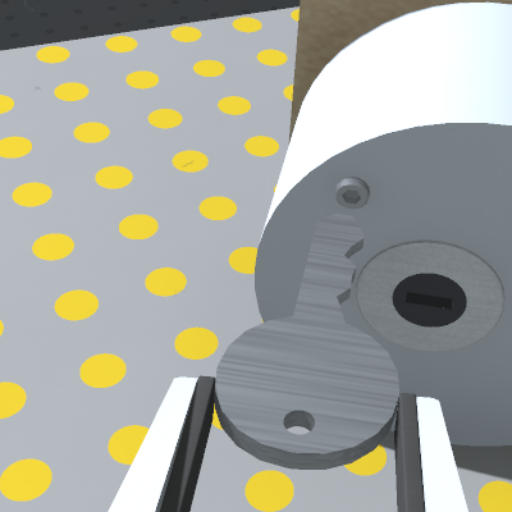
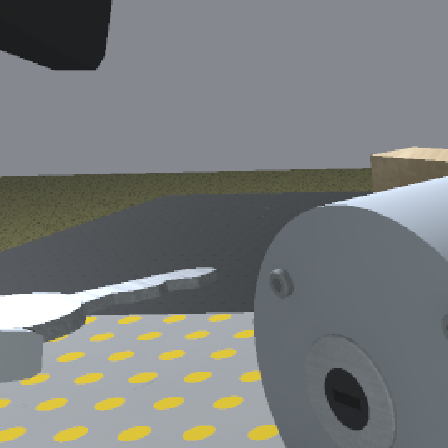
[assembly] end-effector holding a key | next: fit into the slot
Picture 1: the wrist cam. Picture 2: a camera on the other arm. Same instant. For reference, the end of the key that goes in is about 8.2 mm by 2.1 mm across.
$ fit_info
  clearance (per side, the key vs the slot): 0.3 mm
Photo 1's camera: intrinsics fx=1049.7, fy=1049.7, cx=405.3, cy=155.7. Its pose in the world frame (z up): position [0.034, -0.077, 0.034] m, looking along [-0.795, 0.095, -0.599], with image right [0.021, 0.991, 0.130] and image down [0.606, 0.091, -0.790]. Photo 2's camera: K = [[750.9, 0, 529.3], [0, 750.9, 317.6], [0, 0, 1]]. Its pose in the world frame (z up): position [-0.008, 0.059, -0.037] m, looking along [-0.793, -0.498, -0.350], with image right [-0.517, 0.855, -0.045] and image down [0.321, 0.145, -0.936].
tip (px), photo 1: (344,219)
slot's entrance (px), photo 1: (429,300)
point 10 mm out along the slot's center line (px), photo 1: (425,339)
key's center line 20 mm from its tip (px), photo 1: (326,300)
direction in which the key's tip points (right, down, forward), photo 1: [0.08, -0.55, 0.83]
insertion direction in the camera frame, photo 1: [0.09, -0.59, 0.80]
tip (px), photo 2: (213,273)
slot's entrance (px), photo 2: (346,399)
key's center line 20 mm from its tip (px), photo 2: (109,297)
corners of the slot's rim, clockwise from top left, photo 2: (332,388), (359,398), (361,410), (333,400)
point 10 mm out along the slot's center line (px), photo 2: (307,418)
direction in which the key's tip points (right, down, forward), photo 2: [0.61, -0.26, 0.75]
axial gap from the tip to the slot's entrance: 14.1 mm
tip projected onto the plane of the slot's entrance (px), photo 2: (275,256)
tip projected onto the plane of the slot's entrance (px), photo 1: (355,166)
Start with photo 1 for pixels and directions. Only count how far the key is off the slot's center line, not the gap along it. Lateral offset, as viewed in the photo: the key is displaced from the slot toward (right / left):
Left
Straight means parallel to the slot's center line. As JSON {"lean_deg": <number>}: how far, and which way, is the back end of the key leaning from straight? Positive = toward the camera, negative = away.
{"lean_deg": 3}
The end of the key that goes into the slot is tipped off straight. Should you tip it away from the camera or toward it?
toward
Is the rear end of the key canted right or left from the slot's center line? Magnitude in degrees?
0°
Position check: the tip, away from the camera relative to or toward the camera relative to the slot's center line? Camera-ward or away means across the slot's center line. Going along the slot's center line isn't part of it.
toward
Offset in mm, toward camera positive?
29.2 mm
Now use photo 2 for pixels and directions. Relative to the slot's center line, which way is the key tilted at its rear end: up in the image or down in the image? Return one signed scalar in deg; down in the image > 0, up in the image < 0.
-3
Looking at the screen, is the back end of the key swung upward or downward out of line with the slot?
upward
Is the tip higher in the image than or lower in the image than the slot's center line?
higher
